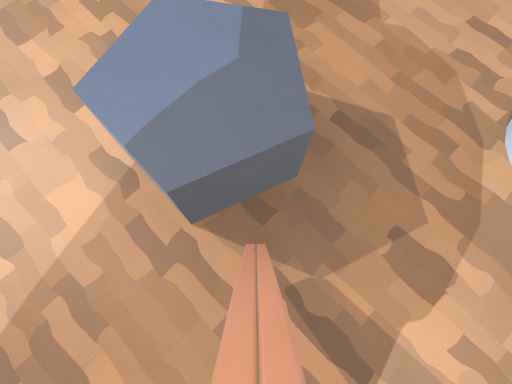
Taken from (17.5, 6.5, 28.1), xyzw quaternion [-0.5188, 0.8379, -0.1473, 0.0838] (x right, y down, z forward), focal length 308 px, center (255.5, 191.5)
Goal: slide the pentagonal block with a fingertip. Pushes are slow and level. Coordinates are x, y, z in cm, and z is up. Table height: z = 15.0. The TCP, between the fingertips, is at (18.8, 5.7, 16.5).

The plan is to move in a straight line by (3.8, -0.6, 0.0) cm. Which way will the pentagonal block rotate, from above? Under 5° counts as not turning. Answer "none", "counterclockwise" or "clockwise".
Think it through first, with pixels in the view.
The push goes from (255, 256) to (227, 167).
In the view, it goes mostly up.
The center of mass is at (208, 110). Projected to the push's height, it's at (210, 118).
The push's line passes through the center of mass.
Pushing up, through the center of mass, slides it with almost no turn.
Answer: none
